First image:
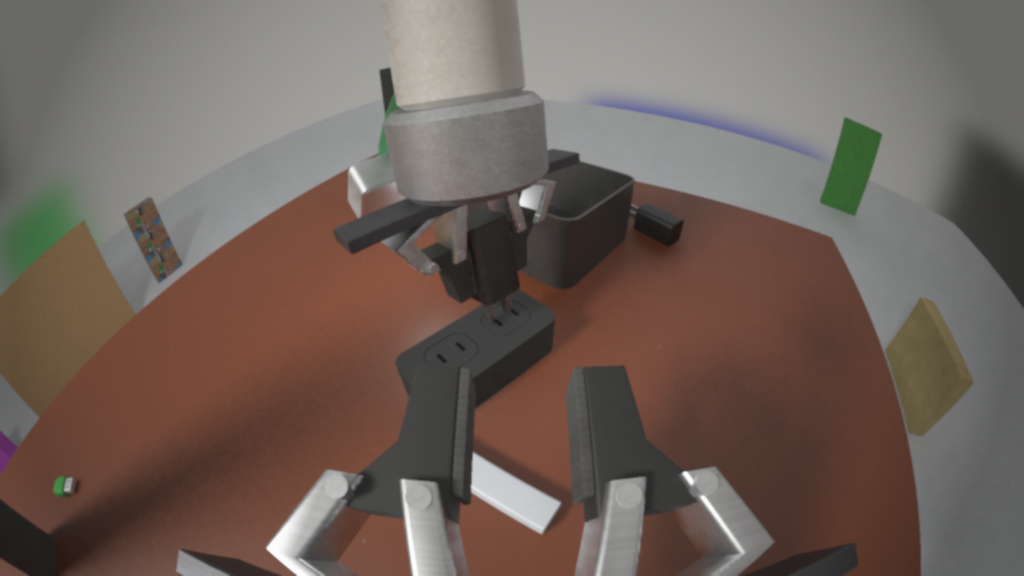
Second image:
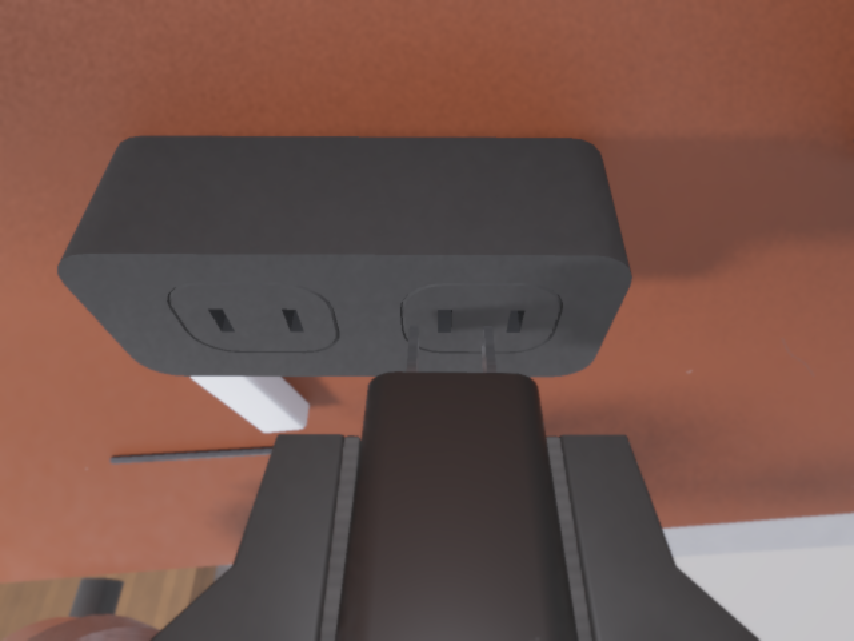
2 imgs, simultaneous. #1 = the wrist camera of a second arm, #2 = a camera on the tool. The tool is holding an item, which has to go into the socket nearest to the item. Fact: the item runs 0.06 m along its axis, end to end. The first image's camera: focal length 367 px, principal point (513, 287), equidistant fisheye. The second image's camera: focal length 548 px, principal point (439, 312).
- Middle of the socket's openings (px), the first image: (506, 317)
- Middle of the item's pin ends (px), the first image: (498, 317)
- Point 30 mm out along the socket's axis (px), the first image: (504, 276)
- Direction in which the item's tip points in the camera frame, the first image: [0.17, 0.85, 0.49]
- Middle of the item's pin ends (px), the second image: (450, 336)
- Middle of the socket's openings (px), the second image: (480, 321)
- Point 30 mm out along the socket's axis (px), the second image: (488, 491)
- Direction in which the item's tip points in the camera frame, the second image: [0.01, -0.68, 0.73]
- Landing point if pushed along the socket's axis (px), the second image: (450, 321)
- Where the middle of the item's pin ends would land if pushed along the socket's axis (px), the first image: (499, 321)
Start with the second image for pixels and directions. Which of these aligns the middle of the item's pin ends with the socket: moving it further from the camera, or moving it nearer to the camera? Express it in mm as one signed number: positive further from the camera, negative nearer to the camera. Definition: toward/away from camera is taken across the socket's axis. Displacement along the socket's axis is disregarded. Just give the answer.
0
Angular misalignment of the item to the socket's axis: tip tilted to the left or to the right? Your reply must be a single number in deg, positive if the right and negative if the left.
0
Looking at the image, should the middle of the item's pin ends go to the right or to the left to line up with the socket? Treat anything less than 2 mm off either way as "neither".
Right
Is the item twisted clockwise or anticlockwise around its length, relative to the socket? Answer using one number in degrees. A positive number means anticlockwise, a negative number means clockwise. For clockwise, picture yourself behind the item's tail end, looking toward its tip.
0
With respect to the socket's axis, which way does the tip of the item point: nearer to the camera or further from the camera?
Further
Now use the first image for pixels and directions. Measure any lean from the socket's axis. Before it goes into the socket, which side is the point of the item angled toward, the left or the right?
It's angled toward the right.
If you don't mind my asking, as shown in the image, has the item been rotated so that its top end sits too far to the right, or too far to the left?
Its top end sits 9° too far to the left.
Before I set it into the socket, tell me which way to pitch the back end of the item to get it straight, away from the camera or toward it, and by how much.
Toward the camera by 10°
